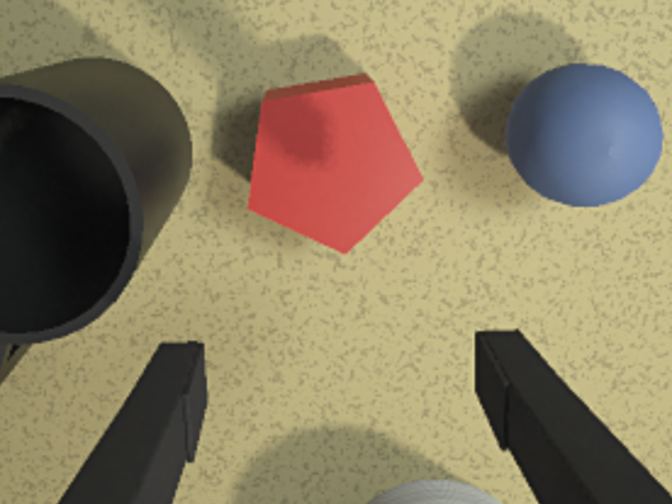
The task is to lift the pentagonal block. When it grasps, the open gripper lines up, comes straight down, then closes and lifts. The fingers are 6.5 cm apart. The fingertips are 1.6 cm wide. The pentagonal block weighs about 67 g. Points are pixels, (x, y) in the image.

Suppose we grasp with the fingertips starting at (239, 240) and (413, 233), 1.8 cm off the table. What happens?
It slips out as the fingers close.
